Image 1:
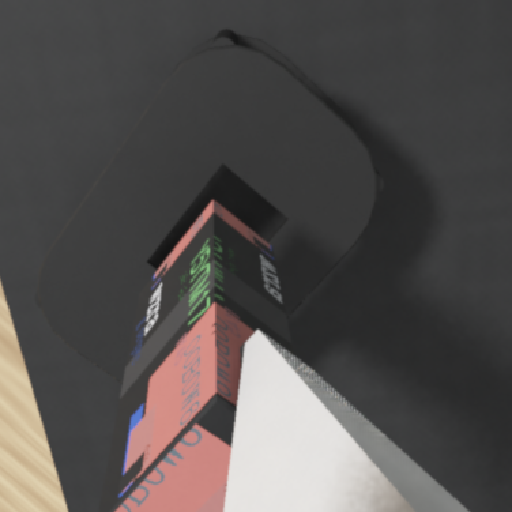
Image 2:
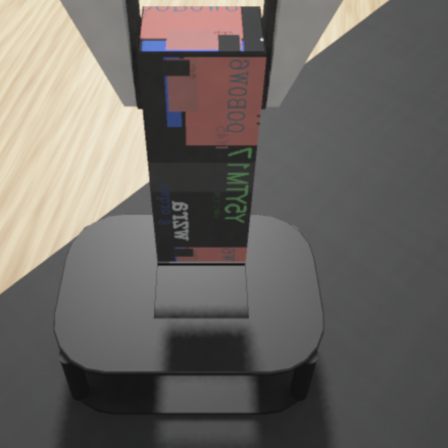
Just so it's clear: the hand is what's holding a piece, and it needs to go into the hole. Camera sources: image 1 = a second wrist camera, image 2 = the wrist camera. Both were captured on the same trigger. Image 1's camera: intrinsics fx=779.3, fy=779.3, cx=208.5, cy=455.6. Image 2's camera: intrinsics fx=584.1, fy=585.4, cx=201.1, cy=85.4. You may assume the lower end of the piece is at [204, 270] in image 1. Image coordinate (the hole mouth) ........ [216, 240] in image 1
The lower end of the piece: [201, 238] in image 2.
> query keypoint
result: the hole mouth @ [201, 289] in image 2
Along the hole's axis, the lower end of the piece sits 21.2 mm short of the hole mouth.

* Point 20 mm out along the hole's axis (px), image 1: [212, 273]
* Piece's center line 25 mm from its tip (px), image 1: [204, 329]
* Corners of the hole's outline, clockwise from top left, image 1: [222, 163], [288, 218], [210, 310], [146, 261]
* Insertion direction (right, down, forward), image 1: [0.05, -0.53, 0.84]
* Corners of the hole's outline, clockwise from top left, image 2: [157, 262], [245, 262], [249, 318], [153, 318]
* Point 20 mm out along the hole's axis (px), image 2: [201, 246]
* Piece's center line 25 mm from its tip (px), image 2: [201, 178]
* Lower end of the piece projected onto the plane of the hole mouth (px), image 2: [201, 284]
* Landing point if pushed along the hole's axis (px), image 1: [210, 235]
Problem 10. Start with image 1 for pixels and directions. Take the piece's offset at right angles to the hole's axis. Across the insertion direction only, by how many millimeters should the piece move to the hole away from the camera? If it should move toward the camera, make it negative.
+0.8 mm
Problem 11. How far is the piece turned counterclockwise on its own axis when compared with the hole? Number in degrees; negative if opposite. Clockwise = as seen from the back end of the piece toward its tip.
0
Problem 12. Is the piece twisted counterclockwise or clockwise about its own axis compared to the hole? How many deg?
0°
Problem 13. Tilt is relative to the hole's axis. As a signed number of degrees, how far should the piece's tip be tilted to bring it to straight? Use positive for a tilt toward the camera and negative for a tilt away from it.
-2°
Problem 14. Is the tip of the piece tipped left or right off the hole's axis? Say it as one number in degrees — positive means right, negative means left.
-3
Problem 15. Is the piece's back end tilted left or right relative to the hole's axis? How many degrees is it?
Right, 3°
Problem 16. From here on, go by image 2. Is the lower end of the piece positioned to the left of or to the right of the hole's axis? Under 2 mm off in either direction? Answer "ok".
ok
